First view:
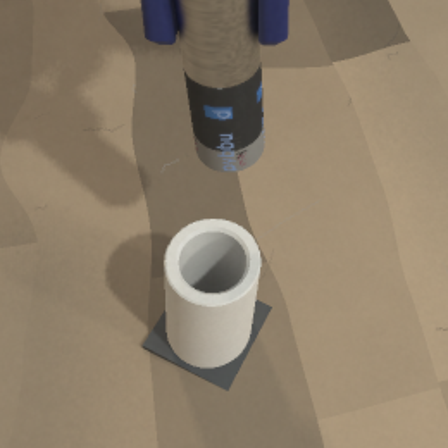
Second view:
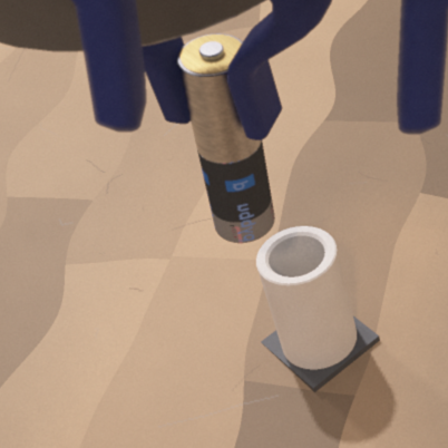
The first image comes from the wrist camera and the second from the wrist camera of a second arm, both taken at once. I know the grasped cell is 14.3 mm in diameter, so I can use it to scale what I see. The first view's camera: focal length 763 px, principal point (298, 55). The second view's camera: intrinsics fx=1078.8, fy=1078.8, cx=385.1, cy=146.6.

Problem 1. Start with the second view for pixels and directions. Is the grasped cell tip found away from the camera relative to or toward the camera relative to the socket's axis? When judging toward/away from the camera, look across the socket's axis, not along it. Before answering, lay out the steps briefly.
The second view: leading end at (244, 221), socket at (296, 254)
The first view: leading end at (230, 145), socket at (212, 259)
Let g be the gap along the axis, d the offset away from the second view's camera, and s the offset to the right in the second view
s ≈ -9.8 mm
In the second view it looks 10.5 mm out along the axis: 0.72 g + 0.69 d + 0.02 s = 10.5
In the first view it looks 23.0 mm out along the axis: 0.47 g - 0.7 d - 0.53 s = 23.0
Solving: g = 23.9 mm, d = -9.4 mm
Answer: toward
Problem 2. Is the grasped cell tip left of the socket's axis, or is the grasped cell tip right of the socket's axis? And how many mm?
left, 9.8 mm
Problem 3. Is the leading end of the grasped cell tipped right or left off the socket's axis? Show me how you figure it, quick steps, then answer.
Leading end at (244, 221)
50 mm back along its center line: (212, 53)
If it were straight, that would be at (191, 47)
The difference has a component of 18.4 px right
At about 4.93 px/mm, that's 18.4 / 4.93 = 3.7 mm
Its back end leans asin(3.7 / 50) = 4° that way, so its leading end points left
Answer: left
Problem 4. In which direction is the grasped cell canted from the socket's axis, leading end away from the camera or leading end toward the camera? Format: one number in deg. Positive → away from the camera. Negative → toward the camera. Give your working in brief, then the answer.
If it were straight, the grasped cell would be seen about 48° from end-on
It's seen about 44° from end-on
Its back end leans 48 - 44 = 4° toward the camera, so its leading end points away from the camera
Answer: +4
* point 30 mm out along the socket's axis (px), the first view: (217, 182)
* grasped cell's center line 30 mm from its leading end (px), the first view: (220, 43)
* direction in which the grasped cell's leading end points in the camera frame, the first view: [-0.01, 0.70, 0.72]
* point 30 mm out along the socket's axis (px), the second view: (272, 166)
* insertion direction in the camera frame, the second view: [0.14, 0.76, 0.64]
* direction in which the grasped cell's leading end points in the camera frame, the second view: [0.05, 0.73, 0.68]
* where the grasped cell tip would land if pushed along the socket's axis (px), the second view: (265, 290)
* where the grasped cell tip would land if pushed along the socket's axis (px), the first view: (225, 207)
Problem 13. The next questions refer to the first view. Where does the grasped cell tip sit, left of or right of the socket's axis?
right
